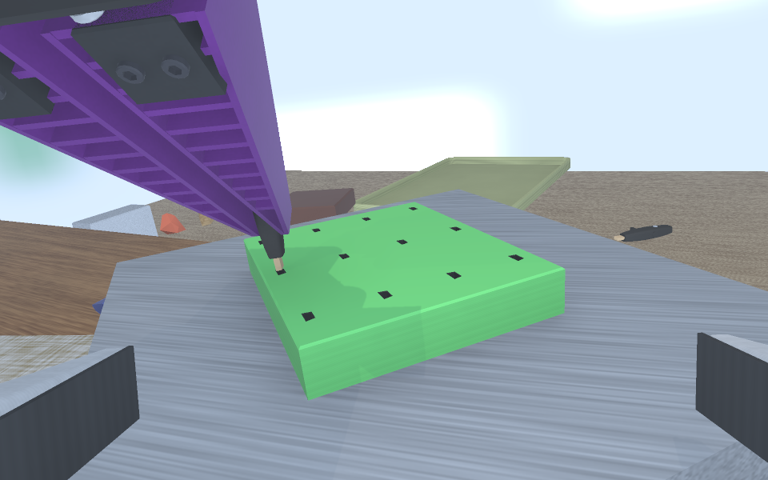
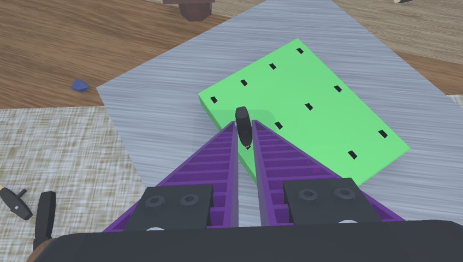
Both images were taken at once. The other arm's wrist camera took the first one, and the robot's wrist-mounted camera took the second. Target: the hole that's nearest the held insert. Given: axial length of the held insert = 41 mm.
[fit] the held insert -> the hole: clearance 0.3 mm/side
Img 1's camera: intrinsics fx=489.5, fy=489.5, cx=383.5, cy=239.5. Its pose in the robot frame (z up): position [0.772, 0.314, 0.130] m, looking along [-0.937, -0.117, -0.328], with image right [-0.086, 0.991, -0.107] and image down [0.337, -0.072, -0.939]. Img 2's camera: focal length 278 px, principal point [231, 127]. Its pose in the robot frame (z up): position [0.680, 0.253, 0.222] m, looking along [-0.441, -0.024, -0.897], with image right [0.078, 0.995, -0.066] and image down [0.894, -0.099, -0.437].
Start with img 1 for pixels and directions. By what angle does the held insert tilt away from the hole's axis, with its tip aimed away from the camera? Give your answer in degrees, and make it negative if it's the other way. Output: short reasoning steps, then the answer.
If it were straight, the held insert would be seen about 69° from end-on
It's seen about 69° from end-on
Its tail end leans 69 - 69 = 0°
So: 0
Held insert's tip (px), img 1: [280, 268]
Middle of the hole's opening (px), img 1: [280, 271]
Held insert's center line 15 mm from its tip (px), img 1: [270, 228]
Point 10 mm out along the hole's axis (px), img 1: [275, 245]
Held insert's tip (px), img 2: [246, 144]
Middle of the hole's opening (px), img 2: [246, 145]
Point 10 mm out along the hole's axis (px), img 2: [246, 138]
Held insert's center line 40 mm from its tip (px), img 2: [241, 113]
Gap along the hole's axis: 1.3 mm
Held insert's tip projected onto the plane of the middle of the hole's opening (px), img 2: [246, 145]
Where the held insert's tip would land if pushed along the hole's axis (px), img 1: [280, 271]
